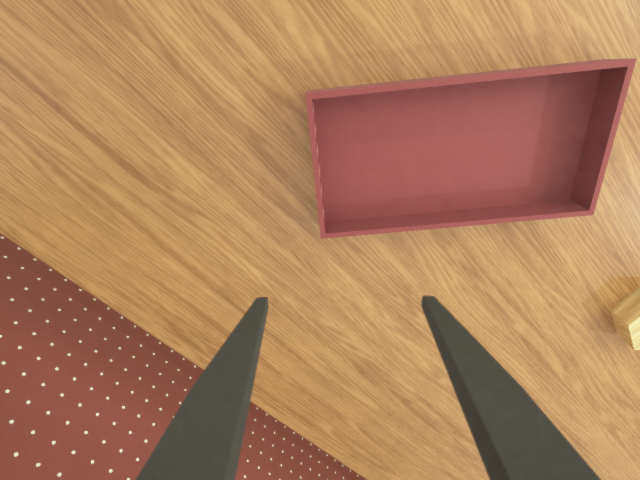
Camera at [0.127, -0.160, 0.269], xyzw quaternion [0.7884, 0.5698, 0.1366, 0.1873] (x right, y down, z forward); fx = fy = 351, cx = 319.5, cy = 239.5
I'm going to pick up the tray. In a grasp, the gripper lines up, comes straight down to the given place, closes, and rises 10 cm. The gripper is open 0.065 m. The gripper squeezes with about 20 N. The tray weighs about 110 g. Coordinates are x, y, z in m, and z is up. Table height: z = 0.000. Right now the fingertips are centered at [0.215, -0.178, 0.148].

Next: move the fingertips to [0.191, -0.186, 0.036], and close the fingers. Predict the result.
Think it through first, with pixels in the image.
Open fingertips: [265, 177] and [360, 176]
Their height above the table: 0.036 m
Way in: clear.
Between the pads: nothing. They close 0.010 m short of it.
Answer: The fingers miss it, and close on air.

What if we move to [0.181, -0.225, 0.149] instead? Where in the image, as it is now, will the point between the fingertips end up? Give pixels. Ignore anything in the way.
[209, 265]

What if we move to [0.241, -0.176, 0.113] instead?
[359, 296]
